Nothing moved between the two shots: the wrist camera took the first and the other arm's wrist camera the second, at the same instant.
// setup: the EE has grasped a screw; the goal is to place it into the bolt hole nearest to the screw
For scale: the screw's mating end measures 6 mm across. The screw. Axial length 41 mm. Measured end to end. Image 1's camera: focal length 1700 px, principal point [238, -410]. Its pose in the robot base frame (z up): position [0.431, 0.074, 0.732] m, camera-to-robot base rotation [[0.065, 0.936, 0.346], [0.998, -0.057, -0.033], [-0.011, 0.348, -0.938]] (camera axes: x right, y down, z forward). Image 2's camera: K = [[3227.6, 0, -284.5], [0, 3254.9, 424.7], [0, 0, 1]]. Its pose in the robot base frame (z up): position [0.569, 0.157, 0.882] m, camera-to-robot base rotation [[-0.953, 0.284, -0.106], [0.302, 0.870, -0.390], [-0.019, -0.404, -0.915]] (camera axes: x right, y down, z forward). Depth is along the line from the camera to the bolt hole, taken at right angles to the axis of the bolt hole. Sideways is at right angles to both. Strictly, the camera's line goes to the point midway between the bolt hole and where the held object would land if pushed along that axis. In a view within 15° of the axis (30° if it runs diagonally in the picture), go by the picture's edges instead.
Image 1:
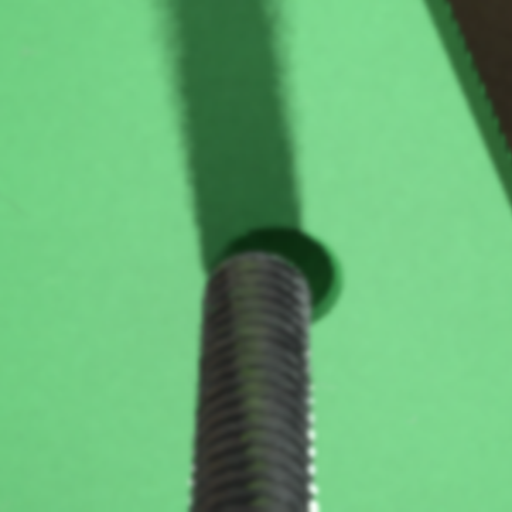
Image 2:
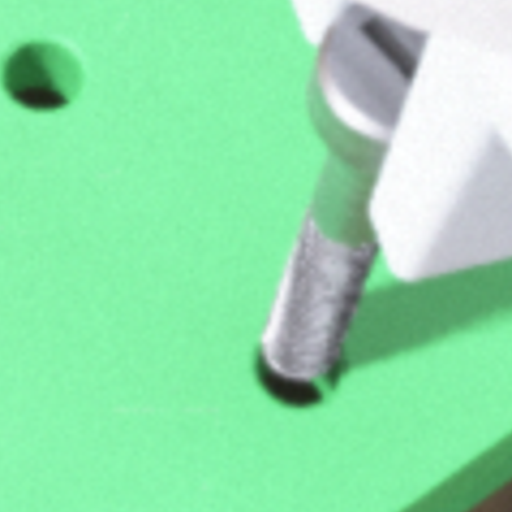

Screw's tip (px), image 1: [256, 293]
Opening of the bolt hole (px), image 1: [276, 280]
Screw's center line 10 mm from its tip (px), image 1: [253, 440]
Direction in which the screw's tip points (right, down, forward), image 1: [0.02, -0.32, 0.95]
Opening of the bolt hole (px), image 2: [299, 366]
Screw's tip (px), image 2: [299, 346]
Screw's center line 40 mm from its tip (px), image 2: [403, 70]
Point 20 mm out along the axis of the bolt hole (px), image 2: [341, 246]
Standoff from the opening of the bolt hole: 1.2 mm
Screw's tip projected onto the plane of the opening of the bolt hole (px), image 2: [297, 352]
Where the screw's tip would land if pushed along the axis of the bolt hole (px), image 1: [256, 277]
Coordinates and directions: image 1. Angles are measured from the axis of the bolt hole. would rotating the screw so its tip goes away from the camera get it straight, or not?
no
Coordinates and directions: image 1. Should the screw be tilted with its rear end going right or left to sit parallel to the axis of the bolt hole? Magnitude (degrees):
Right, 1°
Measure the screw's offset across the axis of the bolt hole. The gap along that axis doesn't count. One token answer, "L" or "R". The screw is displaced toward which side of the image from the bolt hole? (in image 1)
L
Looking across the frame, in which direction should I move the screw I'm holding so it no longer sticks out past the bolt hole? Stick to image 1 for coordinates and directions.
To the right.
